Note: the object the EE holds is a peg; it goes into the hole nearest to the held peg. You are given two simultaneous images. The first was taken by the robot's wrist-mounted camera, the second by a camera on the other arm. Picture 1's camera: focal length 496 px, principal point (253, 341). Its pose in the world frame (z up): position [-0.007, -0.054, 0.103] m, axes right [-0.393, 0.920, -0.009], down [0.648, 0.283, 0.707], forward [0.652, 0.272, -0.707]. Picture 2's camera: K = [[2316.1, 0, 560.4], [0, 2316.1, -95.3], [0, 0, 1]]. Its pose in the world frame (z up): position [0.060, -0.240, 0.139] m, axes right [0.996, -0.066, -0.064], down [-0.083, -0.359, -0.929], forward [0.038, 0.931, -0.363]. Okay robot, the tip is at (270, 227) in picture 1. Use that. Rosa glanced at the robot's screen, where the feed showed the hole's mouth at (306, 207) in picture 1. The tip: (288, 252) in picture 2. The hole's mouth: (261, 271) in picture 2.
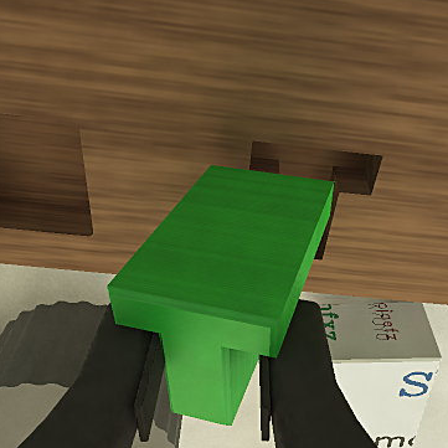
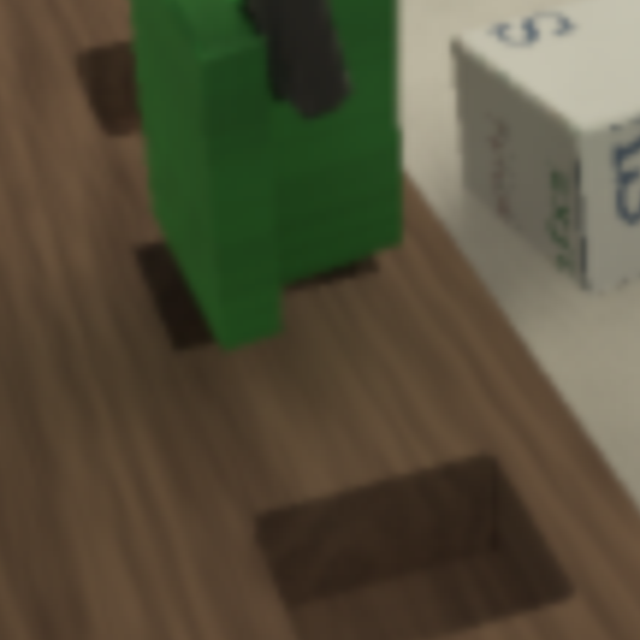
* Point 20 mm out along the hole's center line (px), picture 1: (314, 271)
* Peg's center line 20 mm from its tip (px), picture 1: (236, 290)
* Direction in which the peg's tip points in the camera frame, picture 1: [0.28, -0.65, 0.71]
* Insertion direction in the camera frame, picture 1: [0.01, -0.71, 0.71]
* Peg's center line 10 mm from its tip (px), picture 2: (283, 179)
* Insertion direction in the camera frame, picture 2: [0.06, 0.93, 0.36]
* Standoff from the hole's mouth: 5 mm
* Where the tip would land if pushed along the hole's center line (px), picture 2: (293, 298)
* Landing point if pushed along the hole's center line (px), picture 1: (269, 212)

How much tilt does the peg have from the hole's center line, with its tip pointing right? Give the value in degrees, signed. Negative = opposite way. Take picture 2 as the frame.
-2

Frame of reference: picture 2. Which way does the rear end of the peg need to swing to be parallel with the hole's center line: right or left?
Left

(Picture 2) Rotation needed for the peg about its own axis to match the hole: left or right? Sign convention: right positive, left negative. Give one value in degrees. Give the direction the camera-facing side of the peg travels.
-6

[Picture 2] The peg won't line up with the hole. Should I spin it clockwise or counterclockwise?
Spin it 6° clockwise.

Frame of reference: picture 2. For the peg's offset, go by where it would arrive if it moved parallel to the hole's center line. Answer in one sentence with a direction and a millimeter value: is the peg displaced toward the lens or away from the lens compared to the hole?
It is displaced 6 mm toward the lens.

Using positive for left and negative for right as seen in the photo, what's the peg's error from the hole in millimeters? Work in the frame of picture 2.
-3 mm

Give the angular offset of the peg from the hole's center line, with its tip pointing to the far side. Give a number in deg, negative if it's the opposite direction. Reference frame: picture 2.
16

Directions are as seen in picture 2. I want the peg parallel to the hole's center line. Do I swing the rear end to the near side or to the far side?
Far side
